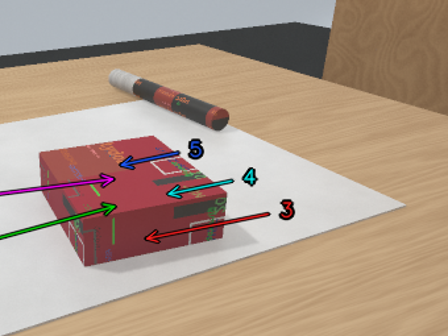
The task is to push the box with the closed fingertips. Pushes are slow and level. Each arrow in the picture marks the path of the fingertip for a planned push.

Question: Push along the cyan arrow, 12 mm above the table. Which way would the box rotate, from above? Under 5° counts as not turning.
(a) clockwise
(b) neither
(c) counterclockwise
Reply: a
